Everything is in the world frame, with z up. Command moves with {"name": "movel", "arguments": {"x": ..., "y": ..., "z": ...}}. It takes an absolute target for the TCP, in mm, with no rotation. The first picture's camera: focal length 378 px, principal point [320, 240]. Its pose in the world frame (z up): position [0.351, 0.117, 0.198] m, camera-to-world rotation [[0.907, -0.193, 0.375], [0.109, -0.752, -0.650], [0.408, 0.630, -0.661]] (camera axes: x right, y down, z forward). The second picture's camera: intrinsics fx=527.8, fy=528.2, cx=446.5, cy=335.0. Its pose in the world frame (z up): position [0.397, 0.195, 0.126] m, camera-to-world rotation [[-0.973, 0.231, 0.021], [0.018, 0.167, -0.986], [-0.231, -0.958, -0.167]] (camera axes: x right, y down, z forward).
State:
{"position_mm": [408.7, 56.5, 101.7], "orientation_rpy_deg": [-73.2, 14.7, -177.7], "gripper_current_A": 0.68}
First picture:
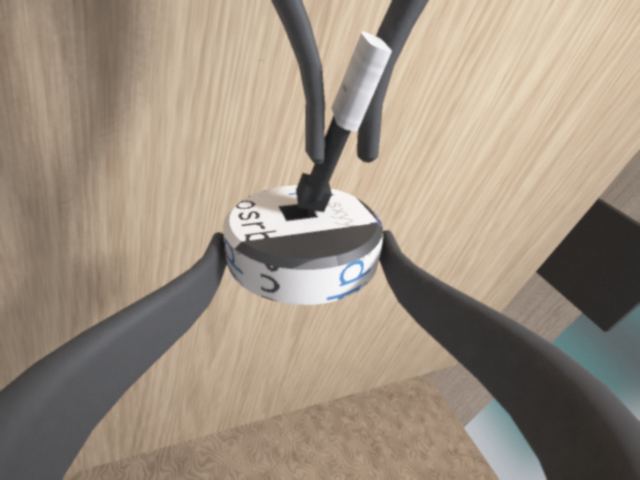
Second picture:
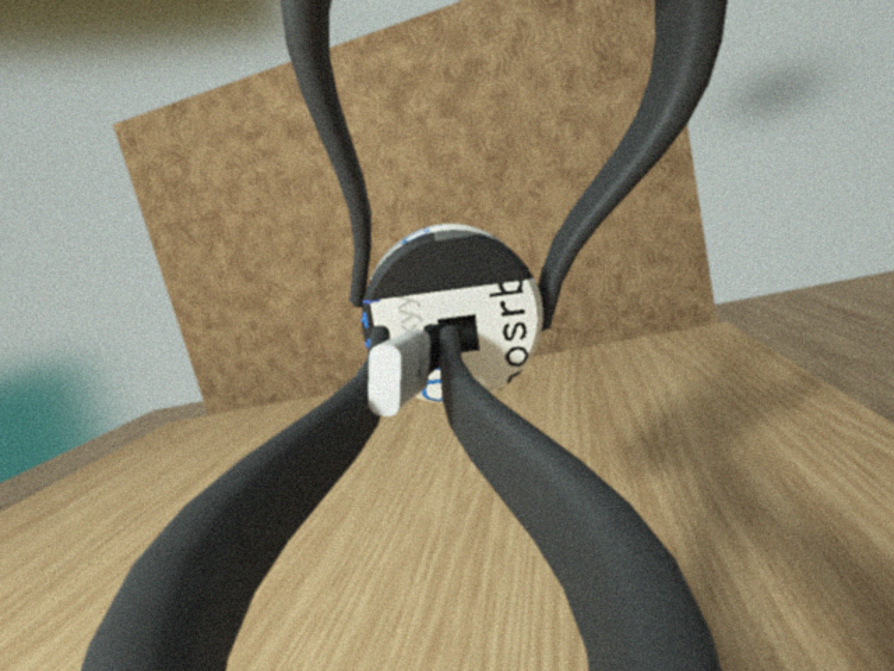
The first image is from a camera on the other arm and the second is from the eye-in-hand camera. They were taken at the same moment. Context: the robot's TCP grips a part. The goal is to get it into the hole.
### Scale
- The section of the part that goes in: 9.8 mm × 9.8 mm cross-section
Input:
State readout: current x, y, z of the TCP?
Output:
[408.7, 56.5, 101.7]
